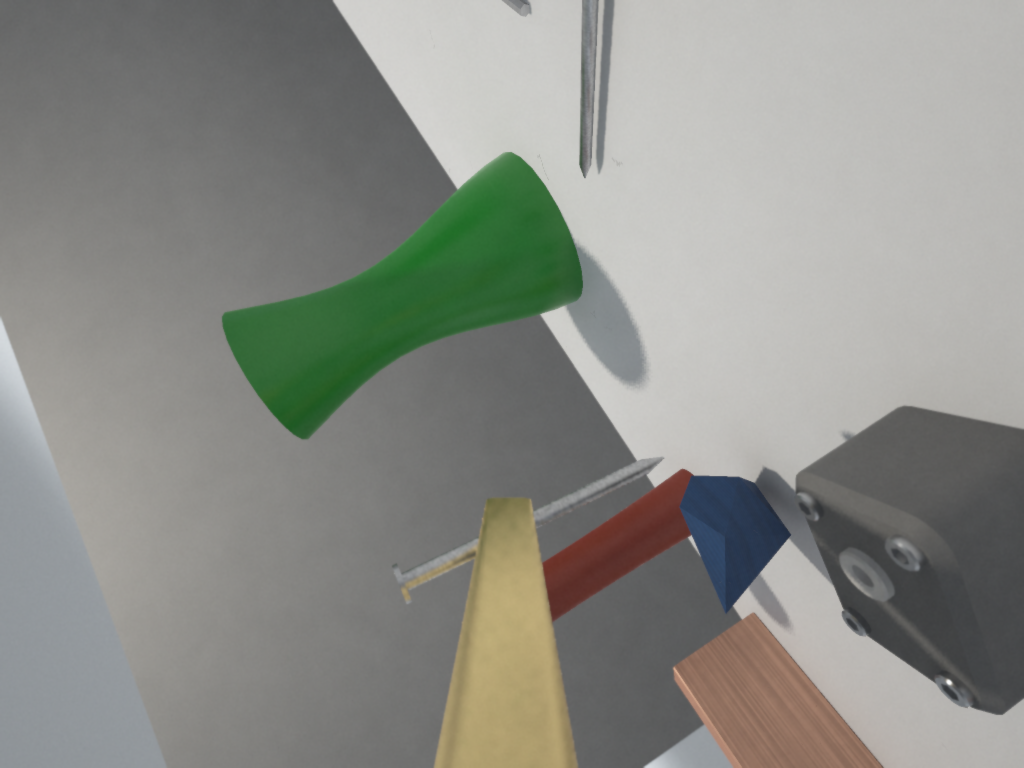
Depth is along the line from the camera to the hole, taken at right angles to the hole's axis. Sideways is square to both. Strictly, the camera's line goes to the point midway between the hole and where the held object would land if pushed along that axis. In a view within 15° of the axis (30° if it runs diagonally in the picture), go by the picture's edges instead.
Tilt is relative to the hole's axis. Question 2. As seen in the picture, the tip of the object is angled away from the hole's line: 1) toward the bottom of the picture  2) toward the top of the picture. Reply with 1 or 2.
1
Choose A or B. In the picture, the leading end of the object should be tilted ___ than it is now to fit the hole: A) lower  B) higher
B
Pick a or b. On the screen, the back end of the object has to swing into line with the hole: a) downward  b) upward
a
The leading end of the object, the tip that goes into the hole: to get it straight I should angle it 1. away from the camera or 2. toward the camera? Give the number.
2
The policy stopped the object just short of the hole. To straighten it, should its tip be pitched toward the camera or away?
Its tip should be pitched toward the camera.
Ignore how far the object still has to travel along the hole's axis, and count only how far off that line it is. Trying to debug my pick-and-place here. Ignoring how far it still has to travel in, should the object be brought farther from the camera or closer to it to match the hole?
Closer
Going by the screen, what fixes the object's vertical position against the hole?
Bring it lower
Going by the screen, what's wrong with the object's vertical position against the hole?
It's high
